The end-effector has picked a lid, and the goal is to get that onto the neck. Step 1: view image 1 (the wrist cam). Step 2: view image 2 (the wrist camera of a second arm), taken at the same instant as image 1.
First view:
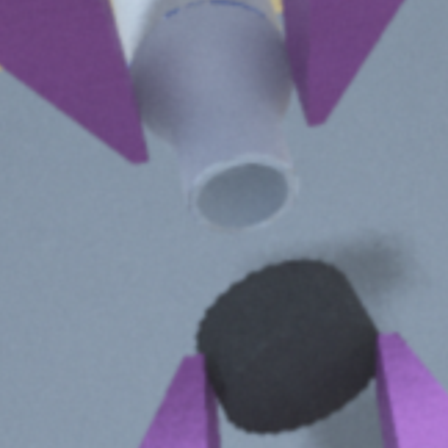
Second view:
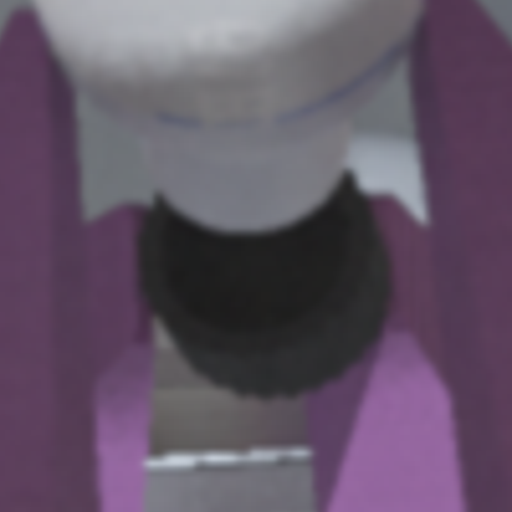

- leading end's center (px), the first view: (274,319)
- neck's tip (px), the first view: (243,197)
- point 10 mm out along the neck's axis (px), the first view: (255,240)
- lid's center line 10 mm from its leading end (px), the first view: (298,366)
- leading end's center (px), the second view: (253,241)
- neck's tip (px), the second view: (246,137)
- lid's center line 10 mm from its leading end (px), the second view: (272,278)
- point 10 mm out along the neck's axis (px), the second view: (251,183)
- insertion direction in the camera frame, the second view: [-0.05, -0.51, -0.86]
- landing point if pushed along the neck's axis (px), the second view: (242,131)
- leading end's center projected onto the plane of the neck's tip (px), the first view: (242,200)

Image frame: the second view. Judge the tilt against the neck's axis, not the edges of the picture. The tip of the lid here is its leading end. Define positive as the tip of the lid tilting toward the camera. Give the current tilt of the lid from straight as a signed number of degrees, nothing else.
-4

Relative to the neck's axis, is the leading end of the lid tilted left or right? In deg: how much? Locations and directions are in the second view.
left, 10°

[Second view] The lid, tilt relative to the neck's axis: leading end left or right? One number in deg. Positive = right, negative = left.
-10
